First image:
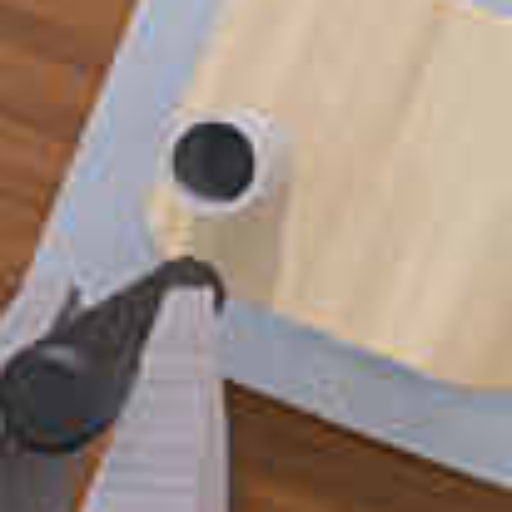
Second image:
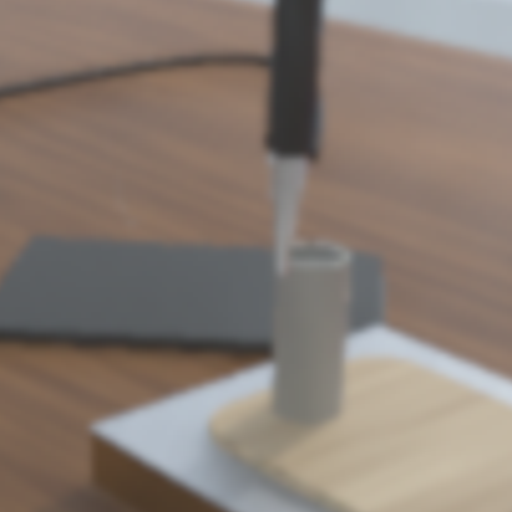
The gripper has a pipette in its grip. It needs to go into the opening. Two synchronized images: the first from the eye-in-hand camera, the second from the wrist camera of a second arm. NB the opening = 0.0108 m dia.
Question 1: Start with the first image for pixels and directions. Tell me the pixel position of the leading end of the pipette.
[213, 273]

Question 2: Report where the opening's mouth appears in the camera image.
[213, 163]

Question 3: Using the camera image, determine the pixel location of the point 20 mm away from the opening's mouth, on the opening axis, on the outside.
[185, 170]

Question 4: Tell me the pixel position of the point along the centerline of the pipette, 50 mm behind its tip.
[145, 326]

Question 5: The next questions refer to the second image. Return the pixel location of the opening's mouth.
[314, 254]

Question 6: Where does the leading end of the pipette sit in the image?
[281, 271]

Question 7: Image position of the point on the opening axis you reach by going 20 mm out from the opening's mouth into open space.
[318, 147]

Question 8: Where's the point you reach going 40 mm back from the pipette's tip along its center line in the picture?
[296, 44]

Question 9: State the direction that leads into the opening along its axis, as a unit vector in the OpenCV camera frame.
[-0.05, 0.96, 0.28]

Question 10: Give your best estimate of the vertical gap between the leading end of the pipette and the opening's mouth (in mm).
1 mm

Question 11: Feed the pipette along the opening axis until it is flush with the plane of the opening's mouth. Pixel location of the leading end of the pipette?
[281, 278]

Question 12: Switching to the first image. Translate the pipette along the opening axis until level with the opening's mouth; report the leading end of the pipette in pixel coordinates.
[214, 272]

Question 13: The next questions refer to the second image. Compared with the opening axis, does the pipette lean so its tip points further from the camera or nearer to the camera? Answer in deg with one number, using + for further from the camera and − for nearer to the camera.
1

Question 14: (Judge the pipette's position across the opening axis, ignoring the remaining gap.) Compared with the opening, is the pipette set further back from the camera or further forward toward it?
Further forward

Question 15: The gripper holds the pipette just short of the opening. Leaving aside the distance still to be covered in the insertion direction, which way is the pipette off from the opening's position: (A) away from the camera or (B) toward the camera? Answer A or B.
B

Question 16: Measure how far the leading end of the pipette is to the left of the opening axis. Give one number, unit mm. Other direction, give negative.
6

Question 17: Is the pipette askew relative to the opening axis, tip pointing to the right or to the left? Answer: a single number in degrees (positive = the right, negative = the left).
-1
